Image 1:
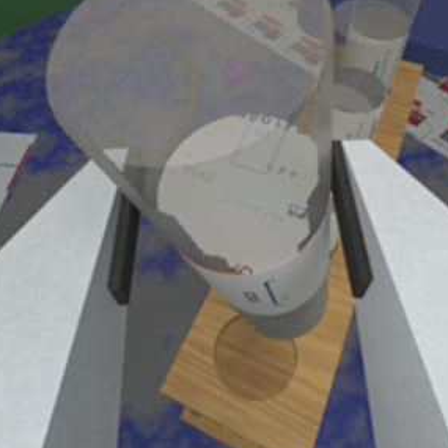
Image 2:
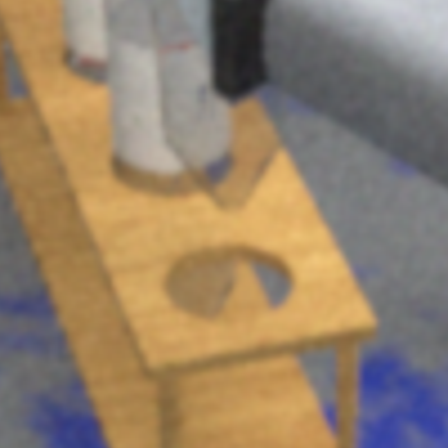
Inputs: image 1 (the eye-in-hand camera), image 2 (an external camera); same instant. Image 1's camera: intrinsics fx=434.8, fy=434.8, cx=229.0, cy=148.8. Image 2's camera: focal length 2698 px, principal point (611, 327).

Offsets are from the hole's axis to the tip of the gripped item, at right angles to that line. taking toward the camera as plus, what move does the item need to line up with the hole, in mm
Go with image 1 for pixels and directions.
+15.0 mm
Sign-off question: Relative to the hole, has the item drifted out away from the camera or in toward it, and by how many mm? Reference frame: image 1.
Out away from the camera, 15.0 mm
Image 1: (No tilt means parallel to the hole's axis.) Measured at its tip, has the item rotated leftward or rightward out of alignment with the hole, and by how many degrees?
Rightward, 7°
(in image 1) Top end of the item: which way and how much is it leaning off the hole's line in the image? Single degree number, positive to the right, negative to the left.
-7°
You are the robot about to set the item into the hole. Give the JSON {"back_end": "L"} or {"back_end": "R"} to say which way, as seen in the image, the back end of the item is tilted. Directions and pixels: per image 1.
{"back_end": "L"}
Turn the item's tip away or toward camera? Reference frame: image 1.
toward
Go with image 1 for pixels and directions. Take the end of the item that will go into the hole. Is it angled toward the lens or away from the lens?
Away from the lens
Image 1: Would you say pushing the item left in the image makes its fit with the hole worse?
No
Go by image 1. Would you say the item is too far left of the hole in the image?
No
